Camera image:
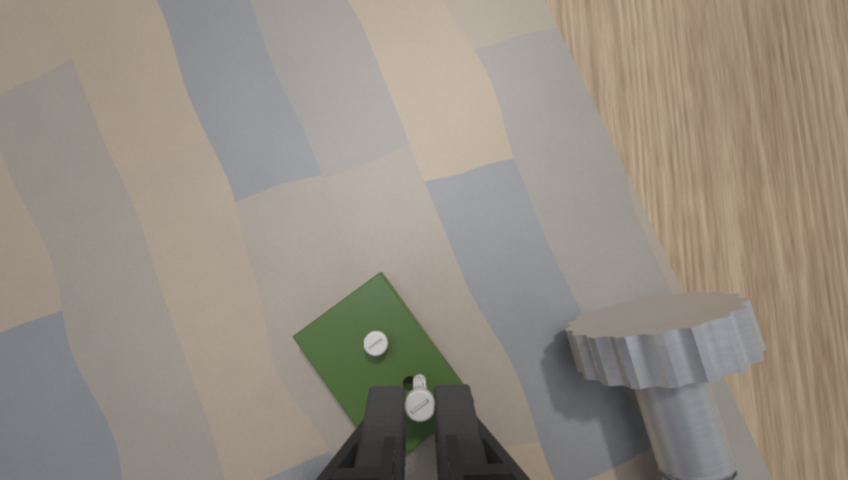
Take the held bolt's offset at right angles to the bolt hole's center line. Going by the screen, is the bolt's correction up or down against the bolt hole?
The correction is down on the screen.

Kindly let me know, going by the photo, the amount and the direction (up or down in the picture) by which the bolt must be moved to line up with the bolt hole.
Down, 3.3 mm

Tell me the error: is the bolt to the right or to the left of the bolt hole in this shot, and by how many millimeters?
To the right, 2.4 millimeters
